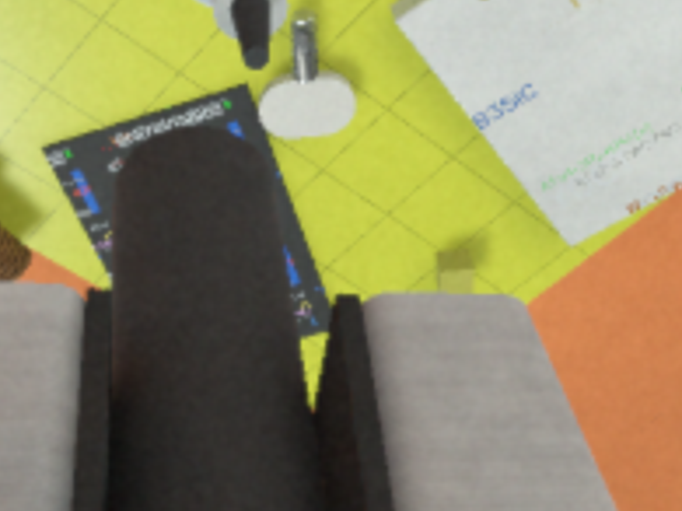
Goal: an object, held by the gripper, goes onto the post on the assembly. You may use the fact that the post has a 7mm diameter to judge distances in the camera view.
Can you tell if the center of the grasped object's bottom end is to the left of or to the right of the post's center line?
left

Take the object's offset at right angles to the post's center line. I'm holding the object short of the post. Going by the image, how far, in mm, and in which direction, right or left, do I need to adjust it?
5.4 mm, right

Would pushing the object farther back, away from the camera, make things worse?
Yes

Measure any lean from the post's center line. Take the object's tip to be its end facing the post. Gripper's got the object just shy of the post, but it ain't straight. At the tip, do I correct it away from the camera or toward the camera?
Toward

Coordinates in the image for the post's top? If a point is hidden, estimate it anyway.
(256,58)

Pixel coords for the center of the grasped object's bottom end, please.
(193,192)

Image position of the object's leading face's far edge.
(200,255)

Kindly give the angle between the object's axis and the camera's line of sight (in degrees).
35.0

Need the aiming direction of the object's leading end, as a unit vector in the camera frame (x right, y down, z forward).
[-0.02, -0.62, 0.79]

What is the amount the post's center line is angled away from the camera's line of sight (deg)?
30.9

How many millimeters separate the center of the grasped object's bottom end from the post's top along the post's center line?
15.5 mm

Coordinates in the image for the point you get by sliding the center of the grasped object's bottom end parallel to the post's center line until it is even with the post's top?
(189,76)

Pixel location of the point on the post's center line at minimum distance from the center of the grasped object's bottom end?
(270,174)
